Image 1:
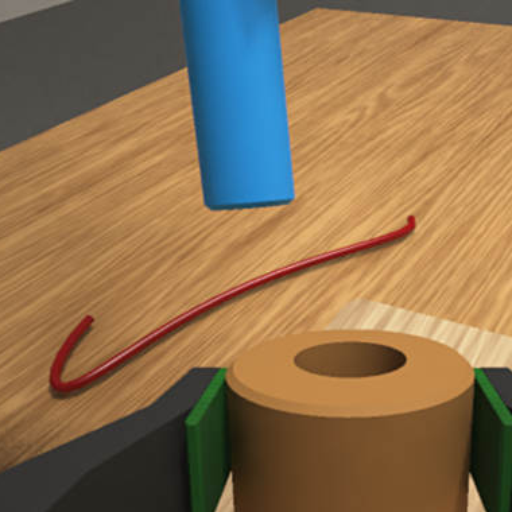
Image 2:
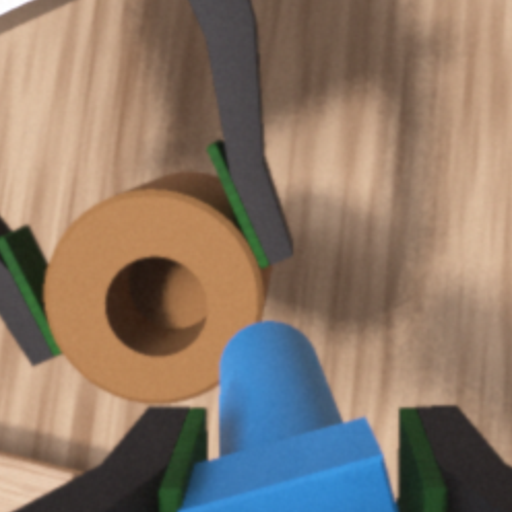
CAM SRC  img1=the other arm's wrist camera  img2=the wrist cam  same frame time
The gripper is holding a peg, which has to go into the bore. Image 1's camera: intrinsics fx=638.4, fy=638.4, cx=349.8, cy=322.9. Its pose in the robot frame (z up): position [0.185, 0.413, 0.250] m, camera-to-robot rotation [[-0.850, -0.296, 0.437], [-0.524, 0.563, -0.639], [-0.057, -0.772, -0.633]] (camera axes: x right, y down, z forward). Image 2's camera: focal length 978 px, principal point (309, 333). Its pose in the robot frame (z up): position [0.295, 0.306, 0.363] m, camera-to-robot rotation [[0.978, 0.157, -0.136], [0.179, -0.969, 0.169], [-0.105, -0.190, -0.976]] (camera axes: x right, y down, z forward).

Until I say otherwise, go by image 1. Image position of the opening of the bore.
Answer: (350, 358)
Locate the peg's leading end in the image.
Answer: (250, 207)
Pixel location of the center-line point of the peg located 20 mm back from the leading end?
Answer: (239, 102)
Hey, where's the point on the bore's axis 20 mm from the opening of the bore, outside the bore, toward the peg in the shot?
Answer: (349, 252)
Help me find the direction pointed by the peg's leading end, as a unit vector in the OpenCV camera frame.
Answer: [0.07, 0.97, 0.22]
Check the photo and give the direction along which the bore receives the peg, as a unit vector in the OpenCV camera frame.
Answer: [0.00, 0.96, 0.27]
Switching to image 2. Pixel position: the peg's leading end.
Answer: (269, 367)
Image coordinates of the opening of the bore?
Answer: (156, 307)
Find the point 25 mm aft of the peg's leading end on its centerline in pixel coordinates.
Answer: (276, 408)
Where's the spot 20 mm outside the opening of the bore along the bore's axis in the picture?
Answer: (140, 327)
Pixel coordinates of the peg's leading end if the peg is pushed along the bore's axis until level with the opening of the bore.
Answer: (273, 336)
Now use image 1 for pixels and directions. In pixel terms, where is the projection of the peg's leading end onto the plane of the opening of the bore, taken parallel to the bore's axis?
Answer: (256, 335)
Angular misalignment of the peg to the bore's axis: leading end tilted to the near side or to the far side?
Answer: near side
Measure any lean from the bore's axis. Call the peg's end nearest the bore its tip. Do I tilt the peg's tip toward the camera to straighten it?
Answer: No.
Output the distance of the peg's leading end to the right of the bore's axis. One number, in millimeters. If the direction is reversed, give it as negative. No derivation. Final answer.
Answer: -18.5
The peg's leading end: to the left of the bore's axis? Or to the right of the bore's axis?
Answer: left
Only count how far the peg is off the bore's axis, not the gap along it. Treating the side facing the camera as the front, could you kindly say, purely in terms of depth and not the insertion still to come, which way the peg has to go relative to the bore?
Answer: Toward the front
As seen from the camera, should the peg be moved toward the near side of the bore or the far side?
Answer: near
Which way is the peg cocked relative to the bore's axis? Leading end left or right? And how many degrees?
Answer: 4 degrees right
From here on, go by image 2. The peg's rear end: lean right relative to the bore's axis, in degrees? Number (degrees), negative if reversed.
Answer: 5
